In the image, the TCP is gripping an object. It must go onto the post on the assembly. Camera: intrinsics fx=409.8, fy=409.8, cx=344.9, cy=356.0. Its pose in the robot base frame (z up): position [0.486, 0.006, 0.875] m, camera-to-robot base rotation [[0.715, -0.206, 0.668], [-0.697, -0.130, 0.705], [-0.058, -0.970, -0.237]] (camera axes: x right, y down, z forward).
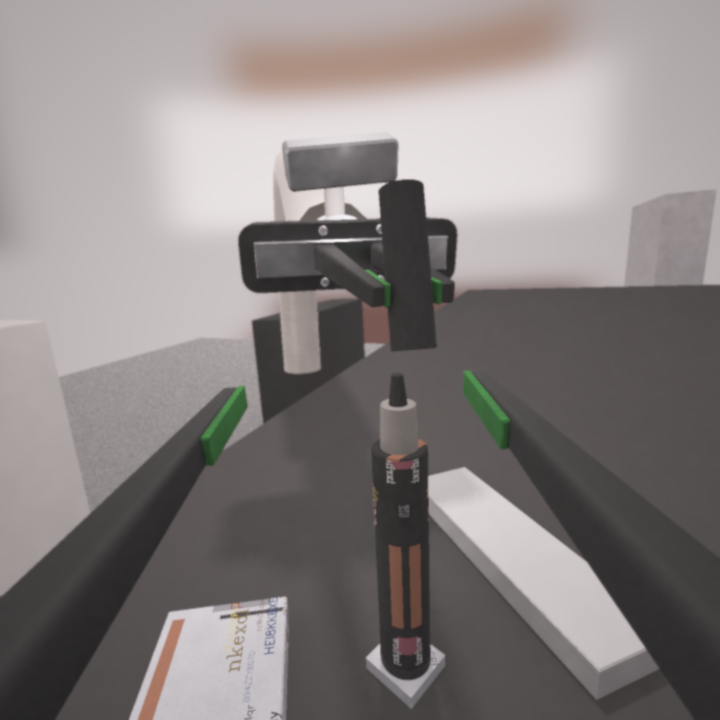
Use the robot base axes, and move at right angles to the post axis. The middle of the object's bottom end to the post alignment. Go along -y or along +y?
-y
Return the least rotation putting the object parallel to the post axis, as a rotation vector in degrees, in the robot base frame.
[11, -9, 0]
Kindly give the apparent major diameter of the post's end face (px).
12
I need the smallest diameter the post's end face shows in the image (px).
3
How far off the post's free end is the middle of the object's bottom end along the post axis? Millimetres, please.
5 mm
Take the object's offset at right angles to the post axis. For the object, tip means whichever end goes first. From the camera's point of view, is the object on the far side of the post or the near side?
The far side
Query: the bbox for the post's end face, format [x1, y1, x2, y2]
[391, 372, 403, 376]
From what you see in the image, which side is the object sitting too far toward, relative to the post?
The right
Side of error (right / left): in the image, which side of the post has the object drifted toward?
Right
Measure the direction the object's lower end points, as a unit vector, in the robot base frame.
[-0.15, -0.18, -0.97]
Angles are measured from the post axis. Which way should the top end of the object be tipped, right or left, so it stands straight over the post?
It should be tipped right.
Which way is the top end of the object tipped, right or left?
It's tipped left.
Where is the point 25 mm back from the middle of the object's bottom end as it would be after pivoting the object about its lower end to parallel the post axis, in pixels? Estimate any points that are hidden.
(412, 275)
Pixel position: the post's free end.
(397, 374)
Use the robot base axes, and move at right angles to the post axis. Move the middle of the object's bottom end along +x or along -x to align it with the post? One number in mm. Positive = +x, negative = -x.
-13
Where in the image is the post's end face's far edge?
(397, 372)
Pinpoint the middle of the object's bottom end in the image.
(413, 349)
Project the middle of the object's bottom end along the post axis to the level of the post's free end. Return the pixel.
(413, 364)
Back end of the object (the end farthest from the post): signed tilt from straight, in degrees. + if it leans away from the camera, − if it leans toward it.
13°
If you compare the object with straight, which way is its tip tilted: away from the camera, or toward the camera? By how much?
Toward the camera, 13 degrees
